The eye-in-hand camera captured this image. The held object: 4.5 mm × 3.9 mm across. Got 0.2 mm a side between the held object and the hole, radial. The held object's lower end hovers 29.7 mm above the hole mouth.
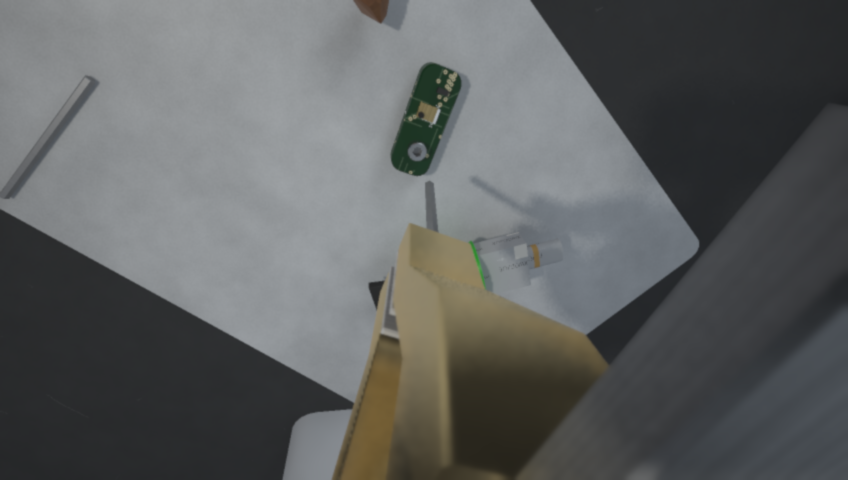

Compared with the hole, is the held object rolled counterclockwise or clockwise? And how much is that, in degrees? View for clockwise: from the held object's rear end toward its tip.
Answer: 16° counterclockwise

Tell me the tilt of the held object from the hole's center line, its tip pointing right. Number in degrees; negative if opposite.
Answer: 6

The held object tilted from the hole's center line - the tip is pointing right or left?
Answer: right

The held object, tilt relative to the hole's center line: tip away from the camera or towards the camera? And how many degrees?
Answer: 0°

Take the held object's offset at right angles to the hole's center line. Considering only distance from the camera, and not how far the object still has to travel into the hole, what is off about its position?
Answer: It is too far from the camera

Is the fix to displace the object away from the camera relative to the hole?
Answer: No

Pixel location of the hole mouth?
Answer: (417, 152)

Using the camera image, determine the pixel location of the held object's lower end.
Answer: (429, 184)

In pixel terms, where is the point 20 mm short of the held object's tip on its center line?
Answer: (430, 204)

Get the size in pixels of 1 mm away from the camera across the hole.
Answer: 1.9

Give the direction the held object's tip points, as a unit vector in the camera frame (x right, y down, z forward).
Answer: [-0.02, -0.51, 0.86]

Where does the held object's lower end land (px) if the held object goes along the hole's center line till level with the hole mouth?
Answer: (421, 164)

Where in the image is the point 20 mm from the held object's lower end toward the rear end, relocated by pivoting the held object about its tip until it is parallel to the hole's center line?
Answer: (435, 202)

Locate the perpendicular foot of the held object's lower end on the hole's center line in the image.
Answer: (424, 170)
